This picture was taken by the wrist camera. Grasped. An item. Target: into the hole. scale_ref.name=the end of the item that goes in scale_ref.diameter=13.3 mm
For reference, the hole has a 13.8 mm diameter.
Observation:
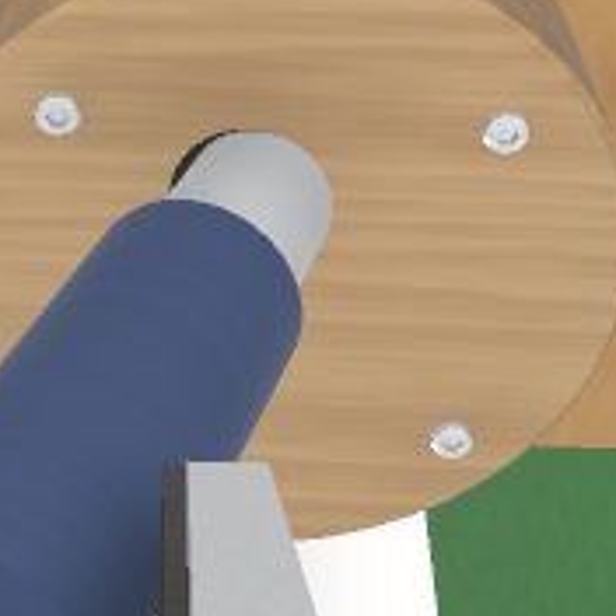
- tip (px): (261, 197)
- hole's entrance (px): (244, 192)
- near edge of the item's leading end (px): (260, 131)
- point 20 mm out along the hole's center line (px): (254, 328)
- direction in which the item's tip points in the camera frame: [0.32, -0.37, 0.87]
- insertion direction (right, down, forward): [0.00, -0.53, 0.85]
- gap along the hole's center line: 5.4 mm
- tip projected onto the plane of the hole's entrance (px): (258, 163)
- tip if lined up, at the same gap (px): (246, 226)
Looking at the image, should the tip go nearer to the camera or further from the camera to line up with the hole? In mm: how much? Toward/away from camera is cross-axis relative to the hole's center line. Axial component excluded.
further, 3.0 mm
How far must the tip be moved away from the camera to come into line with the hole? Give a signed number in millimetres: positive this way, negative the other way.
+3.0
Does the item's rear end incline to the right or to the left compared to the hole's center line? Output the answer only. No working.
left
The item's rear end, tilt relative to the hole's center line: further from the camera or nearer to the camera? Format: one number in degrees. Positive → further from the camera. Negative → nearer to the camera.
-11
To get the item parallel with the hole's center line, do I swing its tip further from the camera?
no
